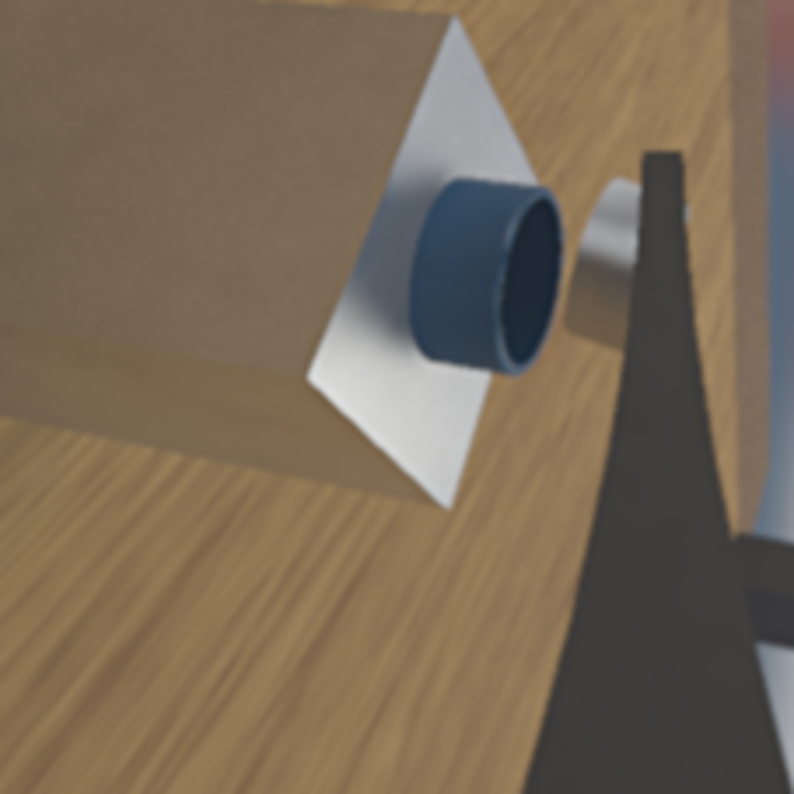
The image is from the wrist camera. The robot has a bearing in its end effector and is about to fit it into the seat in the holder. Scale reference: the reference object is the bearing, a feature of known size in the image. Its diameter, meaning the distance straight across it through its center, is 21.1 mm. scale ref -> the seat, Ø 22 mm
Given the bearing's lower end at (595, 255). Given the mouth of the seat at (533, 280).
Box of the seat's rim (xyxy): [500, 197, 562, 366]
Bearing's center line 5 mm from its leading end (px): (630, 267)
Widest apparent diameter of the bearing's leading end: 164 px
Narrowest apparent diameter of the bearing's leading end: 34 px
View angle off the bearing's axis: 77.6°
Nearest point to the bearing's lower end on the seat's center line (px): (589, 288)
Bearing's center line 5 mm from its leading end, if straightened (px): (631, 260)
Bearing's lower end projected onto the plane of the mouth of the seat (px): (539, 248)
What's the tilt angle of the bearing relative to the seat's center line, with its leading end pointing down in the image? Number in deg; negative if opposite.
-10.2
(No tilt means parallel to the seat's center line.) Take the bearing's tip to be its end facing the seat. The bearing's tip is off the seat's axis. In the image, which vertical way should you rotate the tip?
Down
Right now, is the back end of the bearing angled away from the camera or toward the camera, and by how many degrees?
Away from the camera, 4.5 degrees
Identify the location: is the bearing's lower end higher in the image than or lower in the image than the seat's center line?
Higher
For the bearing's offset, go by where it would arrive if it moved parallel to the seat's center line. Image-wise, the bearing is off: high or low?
High
